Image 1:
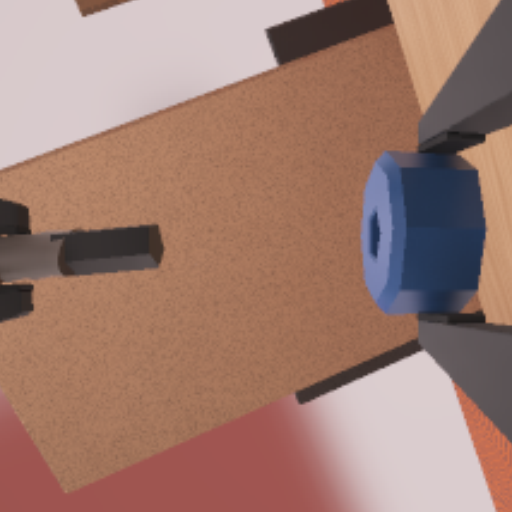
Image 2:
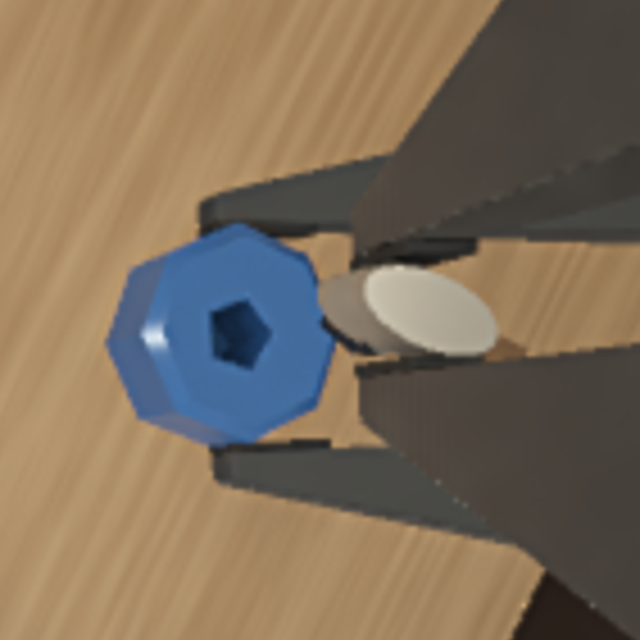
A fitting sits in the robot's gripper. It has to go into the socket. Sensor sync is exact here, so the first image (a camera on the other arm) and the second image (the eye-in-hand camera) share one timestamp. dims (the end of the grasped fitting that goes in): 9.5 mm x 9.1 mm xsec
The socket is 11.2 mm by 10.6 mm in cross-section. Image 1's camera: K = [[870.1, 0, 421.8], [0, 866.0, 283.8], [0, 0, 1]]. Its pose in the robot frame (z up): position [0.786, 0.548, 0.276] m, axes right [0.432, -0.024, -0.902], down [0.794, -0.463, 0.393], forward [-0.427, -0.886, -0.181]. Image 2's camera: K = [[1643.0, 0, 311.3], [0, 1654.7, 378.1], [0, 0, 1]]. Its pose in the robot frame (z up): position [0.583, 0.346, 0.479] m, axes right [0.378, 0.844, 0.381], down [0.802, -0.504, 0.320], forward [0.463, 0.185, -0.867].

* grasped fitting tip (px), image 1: (156, 244)
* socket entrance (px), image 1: (373, 235)
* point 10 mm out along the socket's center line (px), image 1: (327, 234)
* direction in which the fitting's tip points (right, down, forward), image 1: [0.99, -0.09, -0.06]
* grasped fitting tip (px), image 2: (354, 316)
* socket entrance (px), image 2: (240, 333)
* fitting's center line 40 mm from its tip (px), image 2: (419, 311)
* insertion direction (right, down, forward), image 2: [-0.46, 0.08, 0.88]
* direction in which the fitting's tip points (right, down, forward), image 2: [-0.15, -0.02, 0.99]
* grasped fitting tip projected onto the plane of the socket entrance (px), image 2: (216, 349)
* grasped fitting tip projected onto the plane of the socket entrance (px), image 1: (369, 246)
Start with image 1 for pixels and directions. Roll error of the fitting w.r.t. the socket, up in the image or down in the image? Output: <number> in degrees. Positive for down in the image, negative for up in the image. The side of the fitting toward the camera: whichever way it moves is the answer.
25
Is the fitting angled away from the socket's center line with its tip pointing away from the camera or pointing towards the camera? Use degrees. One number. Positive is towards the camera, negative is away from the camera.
19
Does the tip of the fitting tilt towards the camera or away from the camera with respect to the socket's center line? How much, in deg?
towards, 19°
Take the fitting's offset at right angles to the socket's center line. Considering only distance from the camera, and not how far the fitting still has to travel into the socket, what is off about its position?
It is too far from the camera
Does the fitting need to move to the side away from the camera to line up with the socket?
No
